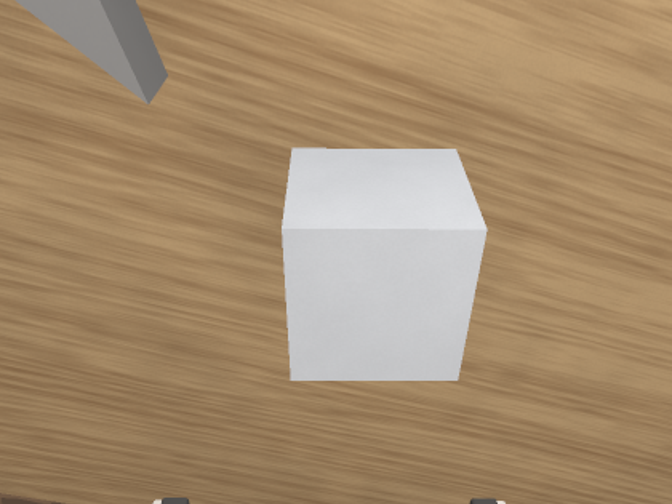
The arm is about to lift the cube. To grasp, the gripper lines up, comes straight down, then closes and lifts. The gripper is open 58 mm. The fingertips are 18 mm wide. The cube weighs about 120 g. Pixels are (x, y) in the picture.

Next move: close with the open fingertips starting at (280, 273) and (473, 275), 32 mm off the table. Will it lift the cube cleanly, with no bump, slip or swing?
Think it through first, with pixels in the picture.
Way in: clear.
The fingers overlap it by 19 mm from their tips.
Width at the pads: 50 mm
Once gripped, the pads press on it head-on.
Weight: about 120 g
Center of mass: (374, 263), 1 mm horizontally from the middle of where it's gripped
The pads can hold that.
Answer: Yes.
